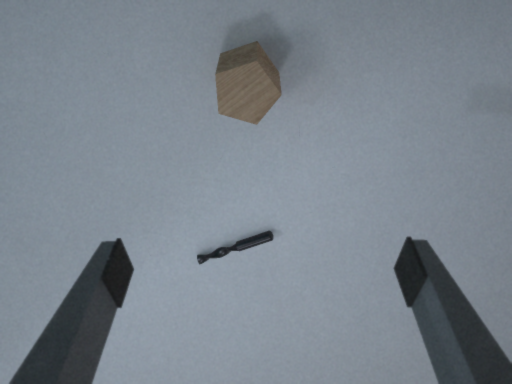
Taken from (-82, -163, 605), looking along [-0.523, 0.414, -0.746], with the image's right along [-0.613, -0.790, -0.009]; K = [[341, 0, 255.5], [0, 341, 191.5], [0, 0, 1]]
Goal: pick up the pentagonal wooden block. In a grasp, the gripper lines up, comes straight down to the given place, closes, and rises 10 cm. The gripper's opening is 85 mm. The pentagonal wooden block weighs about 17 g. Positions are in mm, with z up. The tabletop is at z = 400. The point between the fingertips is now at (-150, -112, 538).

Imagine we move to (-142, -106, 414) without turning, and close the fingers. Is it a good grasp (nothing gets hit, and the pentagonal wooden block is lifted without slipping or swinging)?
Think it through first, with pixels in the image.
Open fingertips: (171, 79) and (317, 77)
Their height above the table: 14 mm
Way in: clear.
The fingers overlap it by 16 mm from their tips.
Width at the pads: 35 mm
Once gripped, the pads press on it head-on.
Weight: about 17 g
Center of mass: (246, 83), 3 mm horizontally from the middle of where it's gripped
The pads can hold that.
Answer: Yes

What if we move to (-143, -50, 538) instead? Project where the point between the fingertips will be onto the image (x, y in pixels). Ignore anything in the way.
(120, 305)

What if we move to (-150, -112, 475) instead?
(261, 142)

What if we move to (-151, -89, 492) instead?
(220, 191)
